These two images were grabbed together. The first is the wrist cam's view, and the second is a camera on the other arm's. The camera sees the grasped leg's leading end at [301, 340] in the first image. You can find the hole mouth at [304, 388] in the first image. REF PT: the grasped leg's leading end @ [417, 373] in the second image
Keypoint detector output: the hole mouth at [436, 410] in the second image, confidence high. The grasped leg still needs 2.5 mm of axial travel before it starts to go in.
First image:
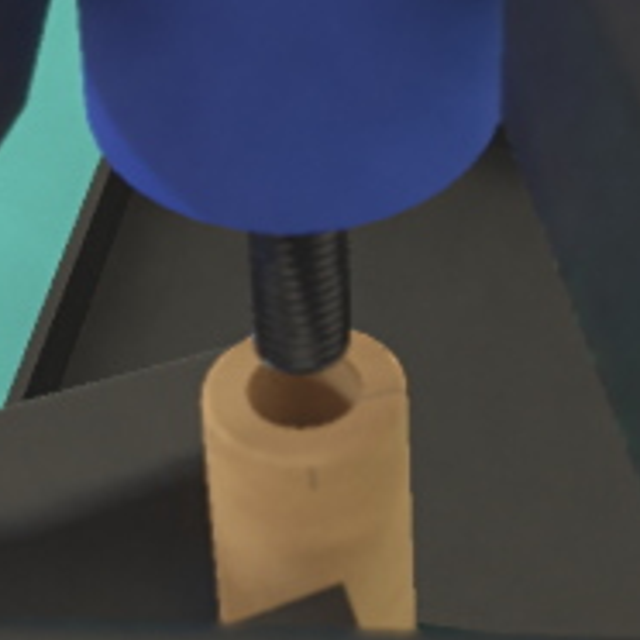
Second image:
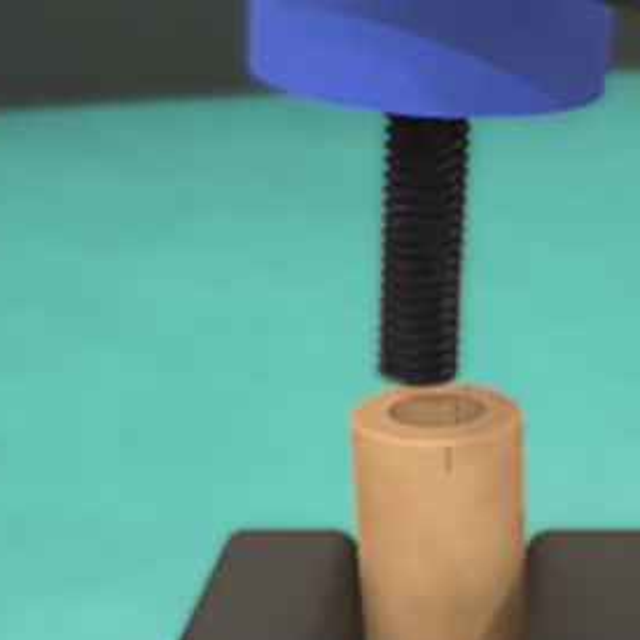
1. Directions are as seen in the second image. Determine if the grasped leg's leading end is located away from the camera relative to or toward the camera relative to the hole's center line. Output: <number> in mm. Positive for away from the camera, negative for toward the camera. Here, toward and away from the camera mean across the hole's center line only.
0.4

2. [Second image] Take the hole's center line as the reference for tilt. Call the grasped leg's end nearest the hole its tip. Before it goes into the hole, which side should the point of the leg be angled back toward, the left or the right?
It should be angled back toward the right.

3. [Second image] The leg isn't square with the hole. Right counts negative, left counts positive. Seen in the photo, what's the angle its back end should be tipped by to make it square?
5°
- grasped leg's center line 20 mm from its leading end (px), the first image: [295, 86]
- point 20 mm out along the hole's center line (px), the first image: [287, 119]
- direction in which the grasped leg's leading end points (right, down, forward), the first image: [-0.03, 0.79, 0.62]
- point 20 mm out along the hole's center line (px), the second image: [423, 119]
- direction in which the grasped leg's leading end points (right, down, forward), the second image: [-0.08, 0.88, 0.47]
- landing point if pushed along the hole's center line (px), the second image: [418, 408]
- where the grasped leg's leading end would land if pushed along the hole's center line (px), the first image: [303, 372]

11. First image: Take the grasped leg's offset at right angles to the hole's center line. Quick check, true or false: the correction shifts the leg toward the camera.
True
